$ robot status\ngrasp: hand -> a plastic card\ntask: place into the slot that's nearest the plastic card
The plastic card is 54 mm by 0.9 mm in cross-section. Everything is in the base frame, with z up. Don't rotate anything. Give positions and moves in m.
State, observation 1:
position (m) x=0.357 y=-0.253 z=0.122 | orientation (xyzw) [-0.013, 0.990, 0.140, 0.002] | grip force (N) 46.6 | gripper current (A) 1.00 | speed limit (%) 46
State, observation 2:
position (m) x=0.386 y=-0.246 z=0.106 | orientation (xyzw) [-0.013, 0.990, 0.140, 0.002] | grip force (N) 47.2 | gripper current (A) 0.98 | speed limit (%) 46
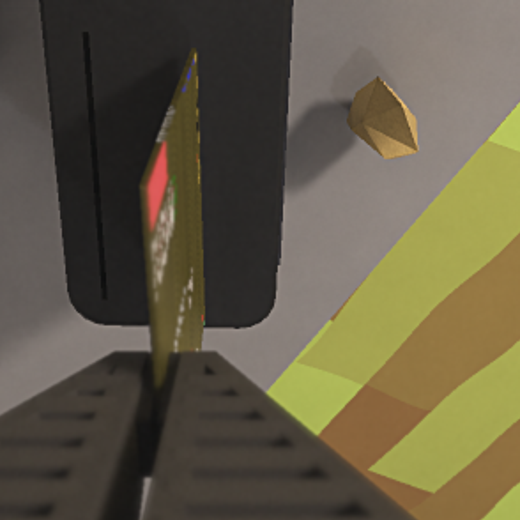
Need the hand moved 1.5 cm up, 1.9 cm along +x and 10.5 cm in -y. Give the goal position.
x=0.405 y=-0.351 z=0.121
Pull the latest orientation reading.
[-0.013, 0.990, 0.140, 0.002]
